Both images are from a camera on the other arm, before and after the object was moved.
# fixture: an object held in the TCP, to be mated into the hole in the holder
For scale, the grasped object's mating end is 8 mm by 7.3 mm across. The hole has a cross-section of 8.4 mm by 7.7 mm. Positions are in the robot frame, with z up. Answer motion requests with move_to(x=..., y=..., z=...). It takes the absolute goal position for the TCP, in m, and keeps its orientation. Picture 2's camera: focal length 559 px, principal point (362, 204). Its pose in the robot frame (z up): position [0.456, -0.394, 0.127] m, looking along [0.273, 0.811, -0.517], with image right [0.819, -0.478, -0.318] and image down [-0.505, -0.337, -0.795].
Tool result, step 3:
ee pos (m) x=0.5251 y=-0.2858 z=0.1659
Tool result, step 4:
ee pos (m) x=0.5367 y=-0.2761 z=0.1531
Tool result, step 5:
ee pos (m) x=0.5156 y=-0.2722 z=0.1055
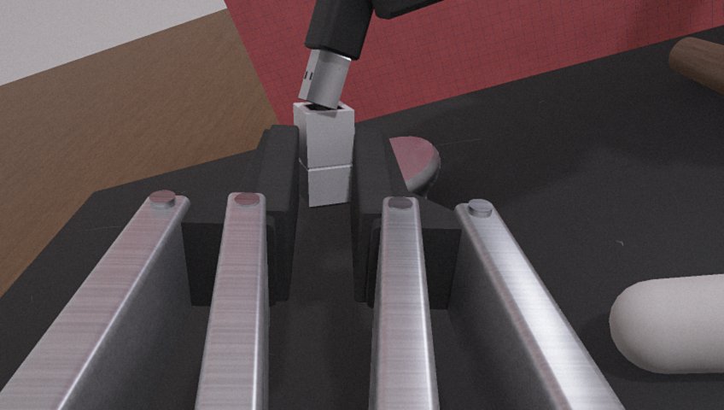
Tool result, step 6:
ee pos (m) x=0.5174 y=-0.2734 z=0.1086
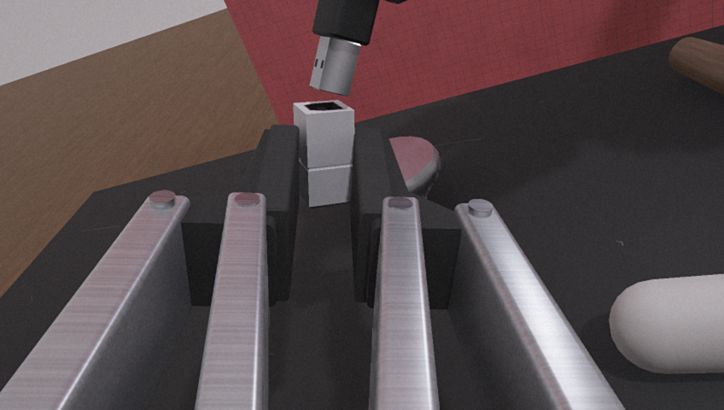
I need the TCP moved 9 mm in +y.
move_to(x=0.5174, y=-0.2644, z=0.1086)
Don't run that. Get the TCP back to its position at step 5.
move_to(x=0.5156, y=-0.2722, z=0.1055)
